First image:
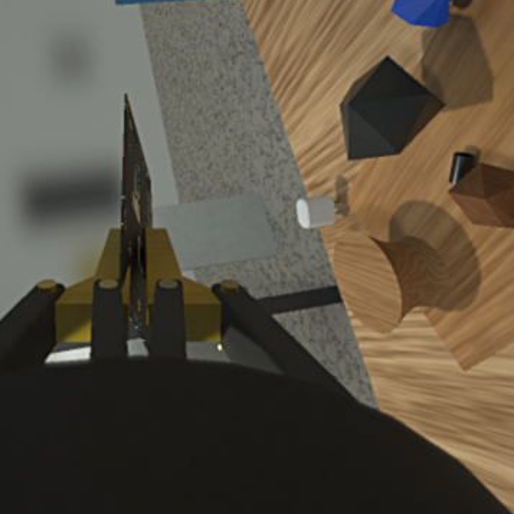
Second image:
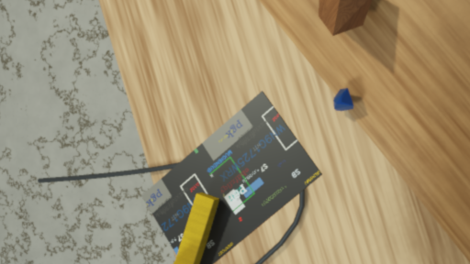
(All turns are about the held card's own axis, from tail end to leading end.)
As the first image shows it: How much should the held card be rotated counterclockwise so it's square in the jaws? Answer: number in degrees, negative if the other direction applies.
-12

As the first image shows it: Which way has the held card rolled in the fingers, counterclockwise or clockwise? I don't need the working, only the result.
Counterclockwise
